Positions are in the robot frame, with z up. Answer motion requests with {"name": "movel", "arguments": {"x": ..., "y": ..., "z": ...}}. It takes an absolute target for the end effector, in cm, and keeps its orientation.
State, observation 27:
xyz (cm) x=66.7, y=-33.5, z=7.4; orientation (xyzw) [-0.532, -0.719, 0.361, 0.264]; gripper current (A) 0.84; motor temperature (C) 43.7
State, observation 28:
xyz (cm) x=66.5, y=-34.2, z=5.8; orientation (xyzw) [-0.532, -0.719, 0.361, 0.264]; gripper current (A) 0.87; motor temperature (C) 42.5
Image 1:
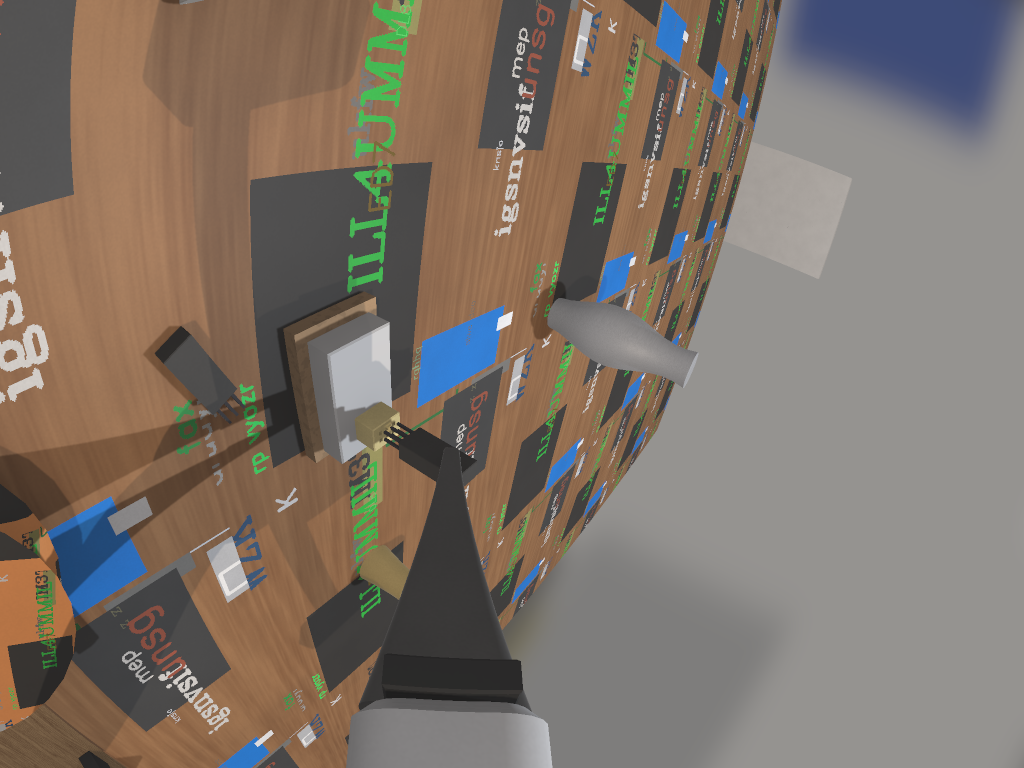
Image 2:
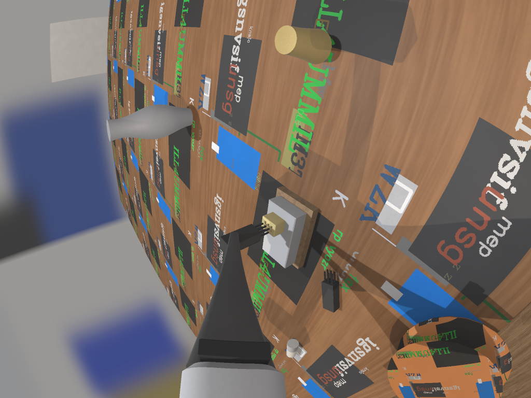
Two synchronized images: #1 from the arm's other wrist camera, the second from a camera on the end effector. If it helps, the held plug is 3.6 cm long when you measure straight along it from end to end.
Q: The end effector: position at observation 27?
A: x=66.7, y=-33.5, z=7.4
